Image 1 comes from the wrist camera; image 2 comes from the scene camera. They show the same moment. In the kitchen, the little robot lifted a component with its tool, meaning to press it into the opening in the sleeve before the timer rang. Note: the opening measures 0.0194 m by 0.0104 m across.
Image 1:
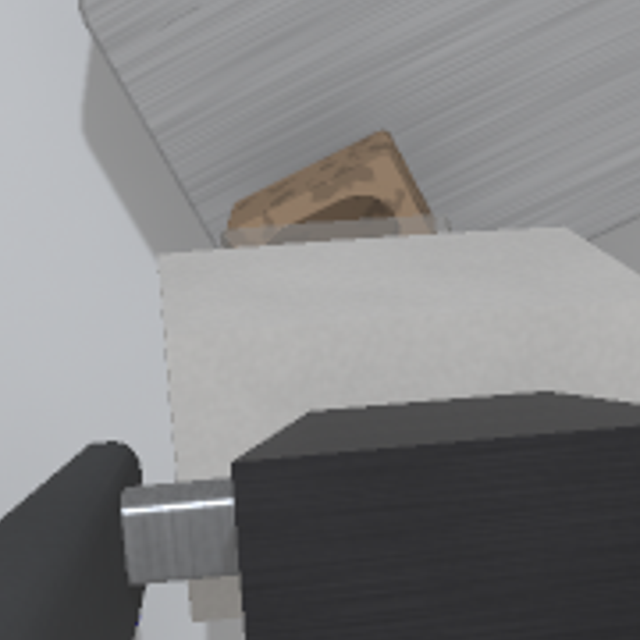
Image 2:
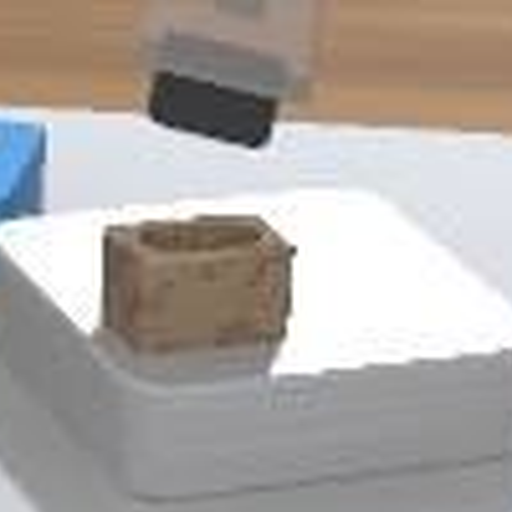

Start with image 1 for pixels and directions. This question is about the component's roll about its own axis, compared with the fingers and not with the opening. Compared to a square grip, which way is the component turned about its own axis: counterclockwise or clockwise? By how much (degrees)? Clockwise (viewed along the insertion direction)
1° counterclockwise
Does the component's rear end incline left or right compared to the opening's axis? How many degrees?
9° right
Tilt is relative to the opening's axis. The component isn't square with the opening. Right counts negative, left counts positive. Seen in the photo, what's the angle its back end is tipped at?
-9°
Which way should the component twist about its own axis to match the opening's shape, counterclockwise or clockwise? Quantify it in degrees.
26° counterclockwise
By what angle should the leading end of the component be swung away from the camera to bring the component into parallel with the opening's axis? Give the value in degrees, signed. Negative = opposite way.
-8
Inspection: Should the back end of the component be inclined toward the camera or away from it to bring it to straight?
The back end should be inclined 8° away from the camera.
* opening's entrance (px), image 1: [331, 245]
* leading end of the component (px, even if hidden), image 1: [328, 287]
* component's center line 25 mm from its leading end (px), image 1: [359, 339]
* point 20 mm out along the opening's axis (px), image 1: [327, 298]
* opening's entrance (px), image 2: [200, 237]
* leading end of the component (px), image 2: [207, 130]
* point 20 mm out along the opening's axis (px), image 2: [208, 105]
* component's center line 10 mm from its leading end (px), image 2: [222, 62]
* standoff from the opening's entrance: 16.2 mm
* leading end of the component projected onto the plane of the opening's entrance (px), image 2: [200, 237]
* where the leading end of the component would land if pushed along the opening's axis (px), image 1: [331, 245]
